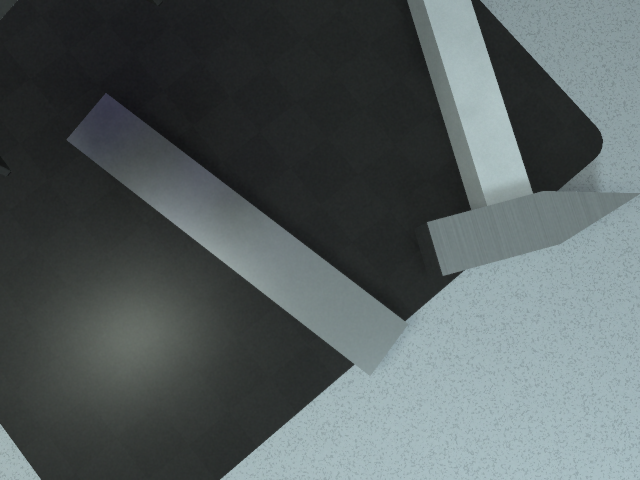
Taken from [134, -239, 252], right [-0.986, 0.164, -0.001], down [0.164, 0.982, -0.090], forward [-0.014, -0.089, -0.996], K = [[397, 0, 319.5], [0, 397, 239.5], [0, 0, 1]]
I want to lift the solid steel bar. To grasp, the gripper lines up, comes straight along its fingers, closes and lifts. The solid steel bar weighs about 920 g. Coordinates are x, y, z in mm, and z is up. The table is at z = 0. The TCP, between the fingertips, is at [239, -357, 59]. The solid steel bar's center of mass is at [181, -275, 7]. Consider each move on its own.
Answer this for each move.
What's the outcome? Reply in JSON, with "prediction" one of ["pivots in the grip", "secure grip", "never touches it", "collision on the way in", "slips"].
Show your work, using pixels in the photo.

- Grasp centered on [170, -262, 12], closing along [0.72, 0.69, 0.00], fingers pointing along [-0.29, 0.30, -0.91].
Open fingertips: [200, 319] and [308, 177]
Their height above the table: 12 mm
Way in: clear.
The fingers overlap it by 7 mm from their tips.
Width at the pads: 37 mm
Once gripped, the pads press on it head-on.
Weight: about 920 g
Center of mass: [236, 231]
The pads can hold that.
Answer: {"prediction": "secure grip"}

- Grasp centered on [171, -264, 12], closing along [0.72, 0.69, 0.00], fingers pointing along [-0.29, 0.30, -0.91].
Open fingertips: [198, 317] and [306, 175]
Their height above the table: 12 mm
Way in: clear.
The fingers overlap it by 6 mm from their tips.
Width at the pads: 38 mm
Once gripped, the pads press on it head-on.
Weight: about 920 g
Center of mass: [236, 231]
The pads can hold that.
Answer: {"prediction": "secure grip"}

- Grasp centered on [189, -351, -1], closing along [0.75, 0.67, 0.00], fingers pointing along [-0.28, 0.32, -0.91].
Open fingertips: [155, 183] and [261, 59]
Their height above the table: -1 mm
Way in: a finger hits the solid steel bar at [120, 164].
Answer: {"prediction": "collision on the way in"}

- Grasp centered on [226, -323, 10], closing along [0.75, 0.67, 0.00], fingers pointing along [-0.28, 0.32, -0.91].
Open fingertips: [95, 234] and [208, 102]
Their height above the table: 10 mm
Way in: clear.
The fingers overlap it by 9 mm from their tips.
Width at the pads: 38 mm
Once gripped, the pads press on it head-on.
Weight: about 920 g
Center of mass: [236, 231]
That's more twist than the pads can resist.
Answer: {"prediction": "pivots in the grip"}

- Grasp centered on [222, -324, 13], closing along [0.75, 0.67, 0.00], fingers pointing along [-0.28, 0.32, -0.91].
Open fingertips: [99, 230] and [213, 96]
Their height above the table: 13 mm
Way in: clear.
The fingers overlap it by 6 mm from their tips.
Width at the pads: 37 mm
Once gripped, the pads press on it head-on.
Weight: about 920 g
Center of mass: [236, 231]
That's more twist than the pads can resist.
Answer: {"prediction": "pivots in the grip"}
